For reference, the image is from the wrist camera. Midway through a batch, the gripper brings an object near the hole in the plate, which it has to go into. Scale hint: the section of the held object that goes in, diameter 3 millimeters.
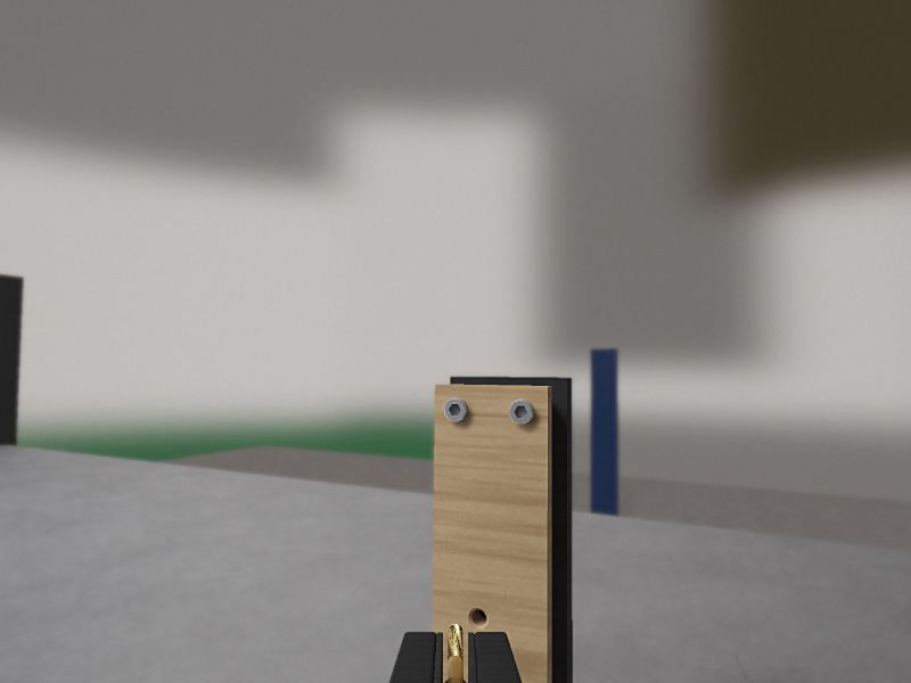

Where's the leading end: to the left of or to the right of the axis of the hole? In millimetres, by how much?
Left, 2 mm
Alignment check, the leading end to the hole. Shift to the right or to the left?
Right
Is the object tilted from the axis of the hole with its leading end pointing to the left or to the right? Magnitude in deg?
Left, 19.5 degrees
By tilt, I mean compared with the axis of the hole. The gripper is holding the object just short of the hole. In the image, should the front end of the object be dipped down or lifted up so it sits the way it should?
down
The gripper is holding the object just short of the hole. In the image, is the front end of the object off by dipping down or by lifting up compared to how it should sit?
up
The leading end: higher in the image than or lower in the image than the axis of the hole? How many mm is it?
Higher, 1 mm
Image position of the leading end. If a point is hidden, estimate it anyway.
(455, 630)
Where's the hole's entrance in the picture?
(478, 618)
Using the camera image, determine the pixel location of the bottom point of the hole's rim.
(478, 626)
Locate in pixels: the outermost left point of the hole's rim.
(470, 617)
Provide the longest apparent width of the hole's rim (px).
17 px
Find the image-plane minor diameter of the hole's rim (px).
14 px
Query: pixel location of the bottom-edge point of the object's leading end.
(455, 637)
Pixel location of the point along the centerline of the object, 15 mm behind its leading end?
(455, 670)
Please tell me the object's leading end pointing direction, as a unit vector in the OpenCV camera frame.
[0.00, 0.00, 1.00]
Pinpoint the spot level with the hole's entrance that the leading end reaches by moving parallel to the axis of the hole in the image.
(469, 613)
